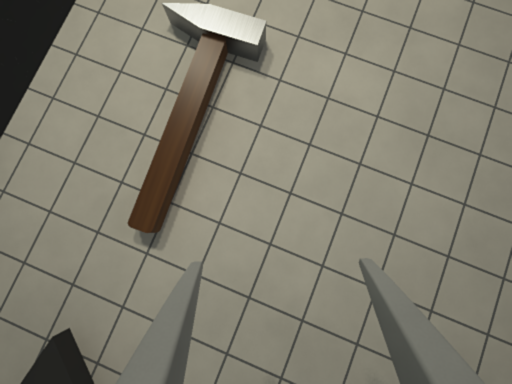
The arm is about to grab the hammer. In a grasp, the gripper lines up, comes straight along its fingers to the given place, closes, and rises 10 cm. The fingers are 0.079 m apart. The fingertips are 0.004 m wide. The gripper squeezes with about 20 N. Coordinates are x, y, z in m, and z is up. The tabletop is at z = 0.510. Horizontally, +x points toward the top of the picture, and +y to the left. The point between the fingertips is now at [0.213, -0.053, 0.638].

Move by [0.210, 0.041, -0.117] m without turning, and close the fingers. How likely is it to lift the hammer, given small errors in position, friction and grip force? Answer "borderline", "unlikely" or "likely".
likely

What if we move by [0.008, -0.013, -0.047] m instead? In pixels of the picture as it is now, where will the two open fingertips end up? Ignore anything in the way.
[237, 242] and [352, 239]

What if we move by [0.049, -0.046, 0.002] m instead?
[291, 168] and [444, 164]
